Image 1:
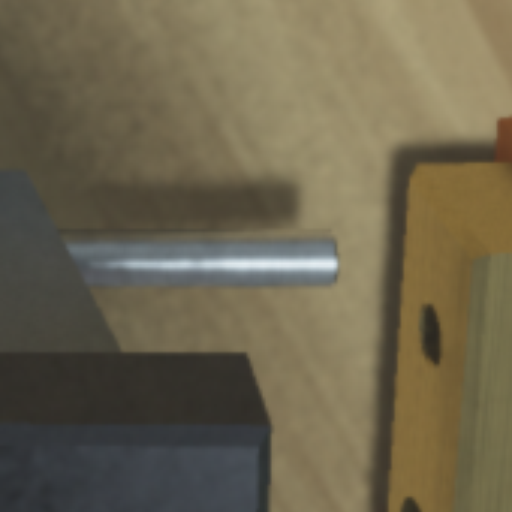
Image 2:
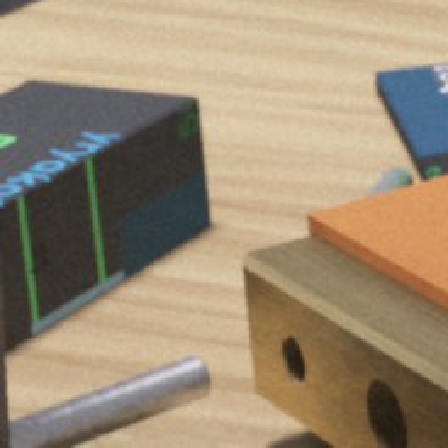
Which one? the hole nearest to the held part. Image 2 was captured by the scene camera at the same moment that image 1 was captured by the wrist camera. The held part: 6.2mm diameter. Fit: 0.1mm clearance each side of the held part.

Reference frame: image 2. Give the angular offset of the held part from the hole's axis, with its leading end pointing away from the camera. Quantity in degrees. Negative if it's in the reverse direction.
-1
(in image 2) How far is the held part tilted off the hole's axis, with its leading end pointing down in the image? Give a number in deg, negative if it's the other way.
-3
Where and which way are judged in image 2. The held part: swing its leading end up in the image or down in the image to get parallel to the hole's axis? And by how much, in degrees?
Down, 3°
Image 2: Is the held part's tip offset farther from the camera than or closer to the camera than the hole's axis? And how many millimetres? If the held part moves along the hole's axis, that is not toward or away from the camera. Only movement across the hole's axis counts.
Farther, 8.3 mm
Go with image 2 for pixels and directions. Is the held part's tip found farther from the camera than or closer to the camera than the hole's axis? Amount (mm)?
Farther, 8.3 mm
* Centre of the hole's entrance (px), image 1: (430, 334)
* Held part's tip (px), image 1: (333, 258)
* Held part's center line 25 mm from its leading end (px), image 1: (93, 258)
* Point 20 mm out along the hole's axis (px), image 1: (239, 339)
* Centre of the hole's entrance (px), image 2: (293, 360)
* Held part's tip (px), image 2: (202, 375)
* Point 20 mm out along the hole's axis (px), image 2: (159, 400)
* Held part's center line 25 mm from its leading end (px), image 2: (32, 437)
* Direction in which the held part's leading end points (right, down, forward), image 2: [0.79, -0.26, 0.55]
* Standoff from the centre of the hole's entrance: 10.0 mm
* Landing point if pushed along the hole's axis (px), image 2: (267, 355)
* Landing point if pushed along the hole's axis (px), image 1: (428, 255)
